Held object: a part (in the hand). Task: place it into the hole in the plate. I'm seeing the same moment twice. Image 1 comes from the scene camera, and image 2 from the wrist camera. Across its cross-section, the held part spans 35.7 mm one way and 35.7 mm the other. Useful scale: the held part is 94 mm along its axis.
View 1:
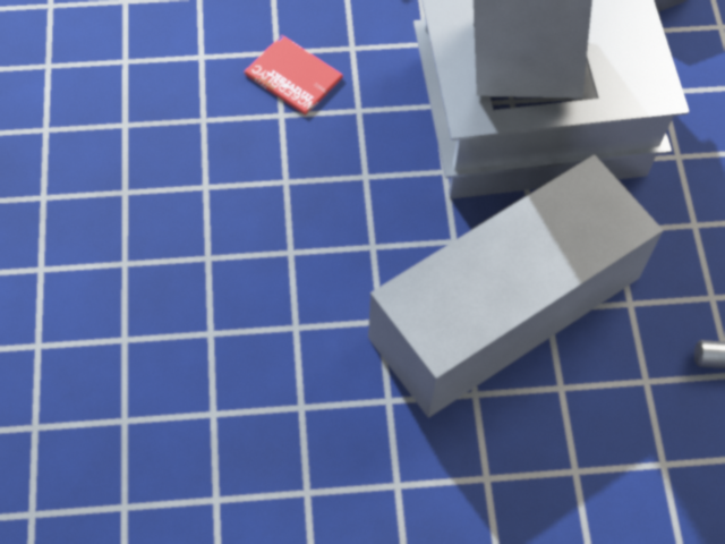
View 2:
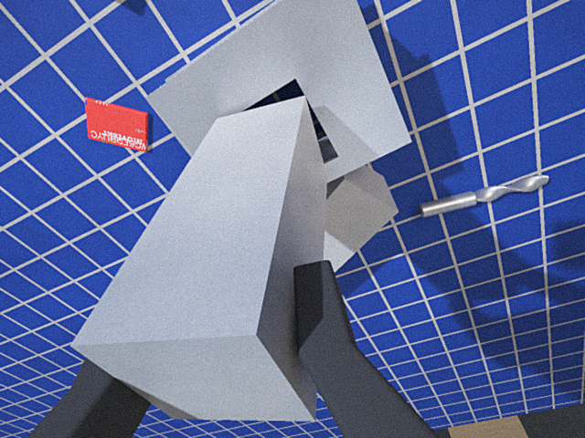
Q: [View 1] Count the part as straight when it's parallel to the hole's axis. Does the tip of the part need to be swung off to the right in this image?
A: No.
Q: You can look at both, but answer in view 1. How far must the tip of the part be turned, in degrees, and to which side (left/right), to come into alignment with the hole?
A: 6.7 degrees, left
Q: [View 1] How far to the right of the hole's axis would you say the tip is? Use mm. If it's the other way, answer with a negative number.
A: -2
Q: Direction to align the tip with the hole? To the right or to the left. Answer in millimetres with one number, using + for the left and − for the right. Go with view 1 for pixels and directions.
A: -2
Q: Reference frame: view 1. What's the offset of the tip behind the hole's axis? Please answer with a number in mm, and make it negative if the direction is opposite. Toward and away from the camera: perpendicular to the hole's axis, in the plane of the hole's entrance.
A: -1
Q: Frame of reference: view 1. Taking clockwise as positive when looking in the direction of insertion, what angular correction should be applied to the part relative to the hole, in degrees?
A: -13.8°
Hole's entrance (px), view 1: (535, 60)
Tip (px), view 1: (531, 53)
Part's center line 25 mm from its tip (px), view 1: (532, 8)
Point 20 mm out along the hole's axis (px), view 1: (543, 24)
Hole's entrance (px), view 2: (279, 142)
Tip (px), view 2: (274, 148)
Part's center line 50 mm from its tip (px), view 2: (249, 233)
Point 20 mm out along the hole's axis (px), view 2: (277, 165)
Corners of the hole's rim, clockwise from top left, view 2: (216, 127), (295, 78), (338, 156), (266, 193)
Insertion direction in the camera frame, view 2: [0.00, -0.61, 0.79]
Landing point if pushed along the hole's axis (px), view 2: (275, 144)
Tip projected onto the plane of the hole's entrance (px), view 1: (529, 60)
